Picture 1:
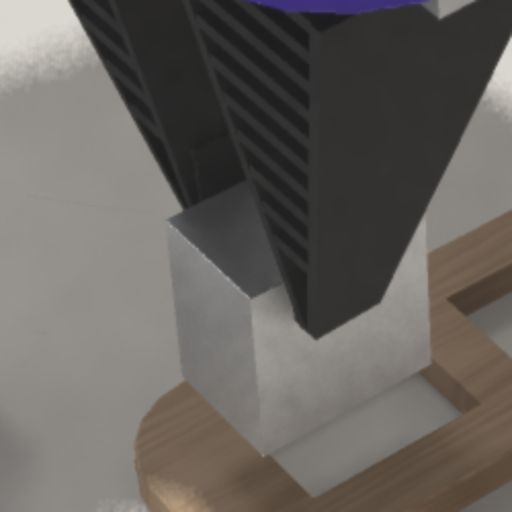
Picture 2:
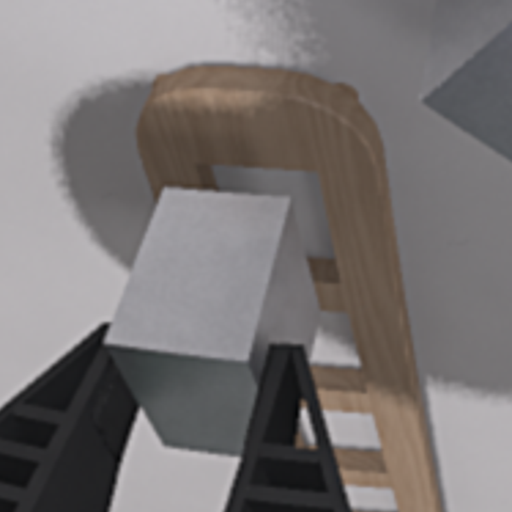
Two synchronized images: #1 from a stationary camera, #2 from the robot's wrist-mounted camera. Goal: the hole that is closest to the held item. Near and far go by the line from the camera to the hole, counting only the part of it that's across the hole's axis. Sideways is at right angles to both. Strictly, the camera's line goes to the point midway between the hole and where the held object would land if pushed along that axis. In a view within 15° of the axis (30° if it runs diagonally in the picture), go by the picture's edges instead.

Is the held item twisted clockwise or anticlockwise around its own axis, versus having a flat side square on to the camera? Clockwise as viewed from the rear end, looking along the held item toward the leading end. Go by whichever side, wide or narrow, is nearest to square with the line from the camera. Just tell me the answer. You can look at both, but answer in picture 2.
anticlockwise
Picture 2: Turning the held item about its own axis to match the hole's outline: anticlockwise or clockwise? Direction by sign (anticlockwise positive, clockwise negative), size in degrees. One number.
-1
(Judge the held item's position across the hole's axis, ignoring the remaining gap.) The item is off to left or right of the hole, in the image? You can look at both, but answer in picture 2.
Left
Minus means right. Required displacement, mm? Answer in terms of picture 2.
-3 mm
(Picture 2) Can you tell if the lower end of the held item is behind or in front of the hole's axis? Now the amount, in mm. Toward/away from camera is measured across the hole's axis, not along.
in front, 7 mm
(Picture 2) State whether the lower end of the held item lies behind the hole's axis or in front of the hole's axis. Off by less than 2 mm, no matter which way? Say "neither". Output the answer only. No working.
in front
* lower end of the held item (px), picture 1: (307, 370)
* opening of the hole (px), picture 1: (356, 408)
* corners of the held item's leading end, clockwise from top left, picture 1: (182, 376), (347, 288), (431, 364), (263, 457)
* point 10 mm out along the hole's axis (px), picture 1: (352, 355)
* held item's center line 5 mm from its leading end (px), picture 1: (305, 343)
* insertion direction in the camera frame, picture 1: [-0.04, 0.80, 0.60]
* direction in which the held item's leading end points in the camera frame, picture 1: [-0.04, 0.80, 0.60]
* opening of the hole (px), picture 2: (270, 227)
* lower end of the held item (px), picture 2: (245, 253)
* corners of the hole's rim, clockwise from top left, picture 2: (194, 163), (317, 172), (341, 284), (230, 274)
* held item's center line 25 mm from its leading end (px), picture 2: (205, 392)
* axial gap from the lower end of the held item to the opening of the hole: 12 mm
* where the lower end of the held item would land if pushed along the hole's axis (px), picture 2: (262, 197)
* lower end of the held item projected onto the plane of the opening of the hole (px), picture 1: (311, 433)
